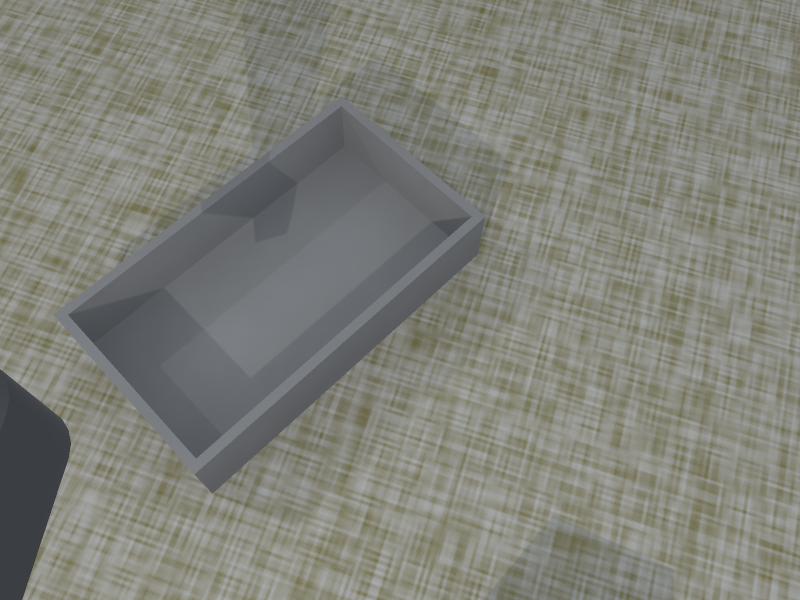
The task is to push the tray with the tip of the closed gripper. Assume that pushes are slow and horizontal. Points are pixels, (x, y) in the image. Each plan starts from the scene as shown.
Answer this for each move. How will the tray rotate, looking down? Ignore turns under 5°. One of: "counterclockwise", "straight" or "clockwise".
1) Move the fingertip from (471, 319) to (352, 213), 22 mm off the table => counterclockwise
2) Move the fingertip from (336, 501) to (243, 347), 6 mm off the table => clockwise
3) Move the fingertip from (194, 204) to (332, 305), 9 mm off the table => clockwise
